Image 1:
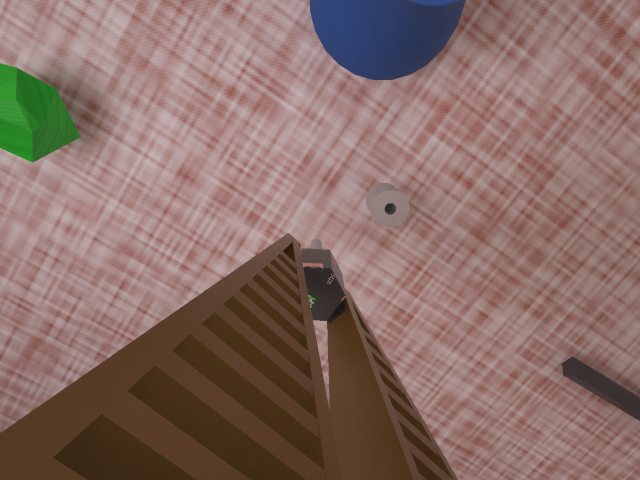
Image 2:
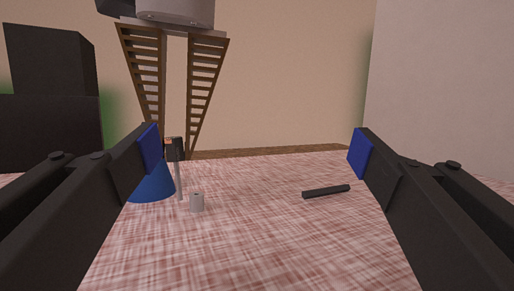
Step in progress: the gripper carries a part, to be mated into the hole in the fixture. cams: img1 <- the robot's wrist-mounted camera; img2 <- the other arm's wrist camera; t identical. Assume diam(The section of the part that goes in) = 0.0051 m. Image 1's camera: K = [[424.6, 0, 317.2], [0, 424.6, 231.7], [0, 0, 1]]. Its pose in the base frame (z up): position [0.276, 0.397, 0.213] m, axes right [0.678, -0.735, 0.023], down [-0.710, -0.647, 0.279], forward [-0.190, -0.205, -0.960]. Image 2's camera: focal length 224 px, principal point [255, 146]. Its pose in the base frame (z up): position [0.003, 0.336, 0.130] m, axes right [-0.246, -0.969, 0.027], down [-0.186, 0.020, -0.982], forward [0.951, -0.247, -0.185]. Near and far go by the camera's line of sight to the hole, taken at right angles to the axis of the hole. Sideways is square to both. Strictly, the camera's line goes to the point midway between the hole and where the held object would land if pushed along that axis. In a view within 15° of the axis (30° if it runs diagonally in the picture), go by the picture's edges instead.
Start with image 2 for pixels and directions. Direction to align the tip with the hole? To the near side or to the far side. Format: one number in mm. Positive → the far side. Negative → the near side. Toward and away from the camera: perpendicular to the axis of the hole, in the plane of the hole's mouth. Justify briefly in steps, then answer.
Image 2: tip at [180, 199], hole at [196, 194]
Image 1: tip at [316, 244], hole at [390, 209]
Let g be the gap along the axis, d the offset away from image 2's camera, and s the offset to the right in image 2
s ≈ -17.4 mm
In image 2 it looks -4.8 mm out along the axis: 0.93 g + 0.38 d + 0.01 s = -4.8
In image 1 it looks -35.5 mm across the axis (right is positive): 0.99 d + 0.16 s = -35.5
Solving: g = 8.5 mm, d = -33.0 mm
So: +33.0
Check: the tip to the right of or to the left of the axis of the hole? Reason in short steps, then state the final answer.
Tip at [180, 199], hole at [196, 194]
Gap along the axis ≈ 8.6 mm
Pushed straight in, it lands at [180, 207]
Its miss has a component of 16.1 px left
Scale that way ≈ 0.92 px/mm
Offset = 16.1 / 0.92 = 17.5 mm
So: left
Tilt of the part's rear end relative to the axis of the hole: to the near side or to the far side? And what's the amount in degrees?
far side, 2°
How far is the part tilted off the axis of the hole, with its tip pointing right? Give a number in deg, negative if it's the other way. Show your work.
Tip at [180, 199]
50 mm back along its center line: [174, 153]
If it were straight, that would be at [178, 153]
The difference has a component of 3.9 px left
At about 1.05 px/mm, that's 3.9 / 1.05 = 3.7 mm
Its rear end leans asin(3.7 / 50) = 4° that way, so its tip points right
So: +4
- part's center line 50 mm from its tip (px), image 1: [314, 278]
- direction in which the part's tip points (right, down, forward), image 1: [0.01, -0.20, 0.98]
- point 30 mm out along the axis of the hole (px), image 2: [196, 170]
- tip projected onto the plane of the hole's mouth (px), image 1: [316, 238]
